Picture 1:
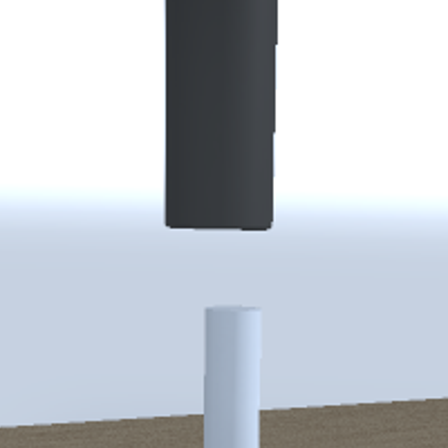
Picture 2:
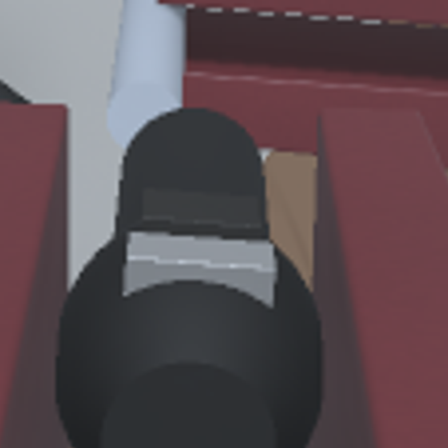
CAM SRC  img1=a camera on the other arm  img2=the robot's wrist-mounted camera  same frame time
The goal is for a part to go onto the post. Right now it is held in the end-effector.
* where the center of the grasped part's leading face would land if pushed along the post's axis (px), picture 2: (193, 142)
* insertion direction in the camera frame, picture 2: [-0.01, -0.35, 0.94]
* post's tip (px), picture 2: (144, 118)
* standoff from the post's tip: 8 mm

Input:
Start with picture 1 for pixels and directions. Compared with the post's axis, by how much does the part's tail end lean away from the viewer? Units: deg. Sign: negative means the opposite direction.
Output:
0.0

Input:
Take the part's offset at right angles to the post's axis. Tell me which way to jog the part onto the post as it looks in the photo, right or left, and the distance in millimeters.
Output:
Right, 2 millimeters

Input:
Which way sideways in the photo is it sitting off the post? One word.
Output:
left
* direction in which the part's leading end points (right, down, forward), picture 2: [-0.01, -0.35, 0.94]
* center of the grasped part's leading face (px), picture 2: (192, 175)
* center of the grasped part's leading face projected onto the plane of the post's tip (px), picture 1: (217, 311)
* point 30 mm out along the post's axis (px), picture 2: (131, 262)
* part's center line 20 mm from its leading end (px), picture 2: (191, 277)

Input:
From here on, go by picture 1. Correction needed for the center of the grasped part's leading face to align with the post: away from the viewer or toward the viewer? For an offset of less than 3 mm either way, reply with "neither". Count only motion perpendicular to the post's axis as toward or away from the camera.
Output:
away

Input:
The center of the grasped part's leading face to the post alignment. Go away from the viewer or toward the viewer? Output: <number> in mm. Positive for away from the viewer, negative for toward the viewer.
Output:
4
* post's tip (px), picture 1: (233, 308)
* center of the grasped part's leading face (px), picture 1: (218, 228)
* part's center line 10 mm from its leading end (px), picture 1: (219, 117)

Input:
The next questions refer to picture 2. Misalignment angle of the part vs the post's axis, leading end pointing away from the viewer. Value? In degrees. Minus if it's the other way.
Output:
0.0
